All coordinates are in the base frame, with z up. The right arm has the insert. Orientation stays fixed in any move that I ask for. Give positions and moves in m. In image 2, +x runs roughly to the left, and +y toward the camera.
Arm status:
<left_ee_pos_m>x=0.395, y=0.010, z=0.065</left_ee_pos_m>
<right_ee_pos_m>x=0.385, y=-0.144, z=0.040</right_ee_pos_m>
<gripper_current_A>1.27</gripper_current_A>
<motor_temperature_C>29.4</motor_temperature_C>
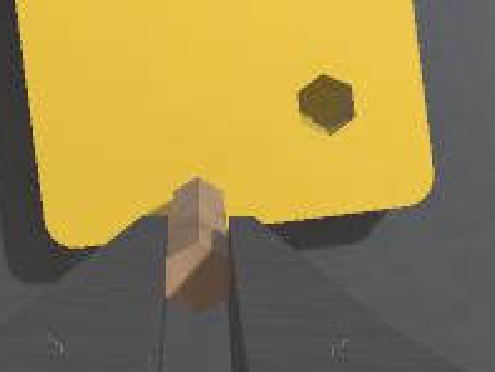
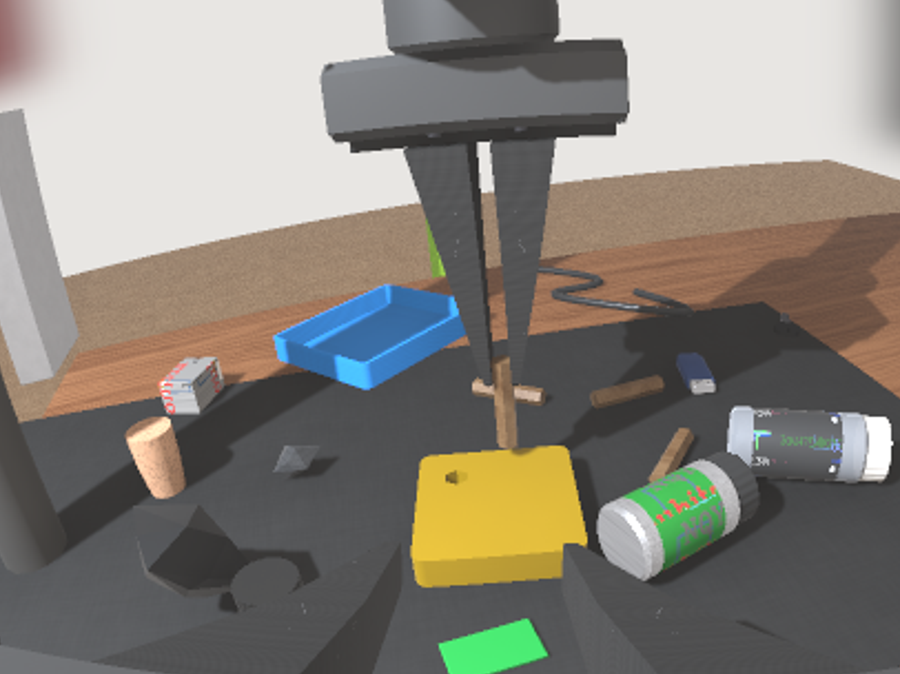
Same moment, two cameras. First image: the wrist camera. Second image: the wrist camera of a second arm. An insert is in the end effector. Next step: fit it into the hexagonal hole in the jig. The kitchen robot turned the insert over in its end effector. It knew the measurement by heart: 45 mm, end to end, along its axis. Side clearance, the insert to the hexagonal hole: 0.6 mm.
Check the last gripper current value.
1.27 A
